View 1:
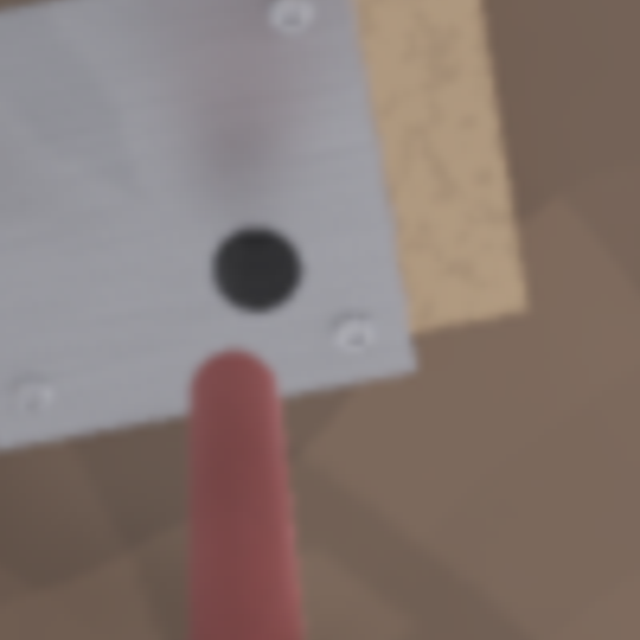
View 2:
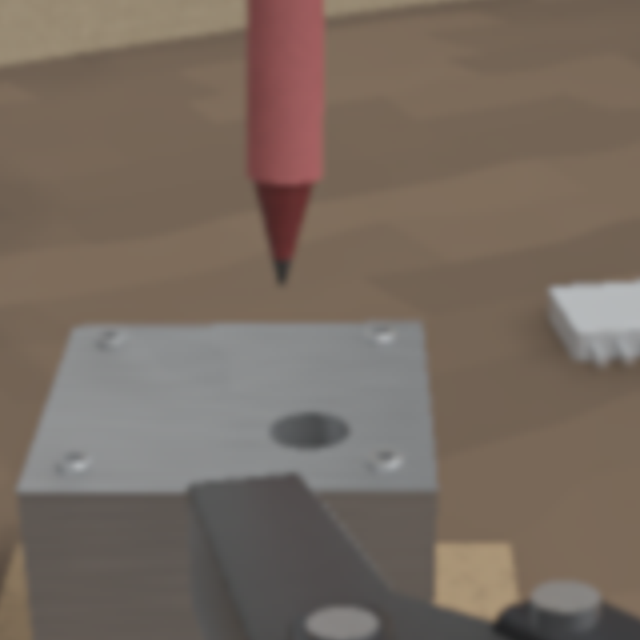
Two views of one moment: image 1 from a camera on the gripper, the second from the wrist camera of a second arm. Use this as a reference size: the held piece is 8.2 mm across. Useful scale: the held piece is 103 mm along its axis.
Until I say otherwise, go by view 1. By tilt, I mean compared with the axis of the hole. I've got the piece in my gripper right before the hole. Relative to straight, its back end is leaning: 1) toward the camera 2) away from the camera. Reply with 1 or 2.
1
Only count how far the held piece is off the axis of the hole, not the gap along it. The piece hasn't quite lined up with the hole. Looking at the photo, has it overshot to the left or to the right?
It has overshot to the left.
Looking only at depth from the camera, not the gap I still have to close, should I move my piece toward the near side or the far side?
Toward the near side.
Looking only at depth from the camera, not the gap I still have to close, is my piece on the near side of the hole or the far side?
It's on the far side.
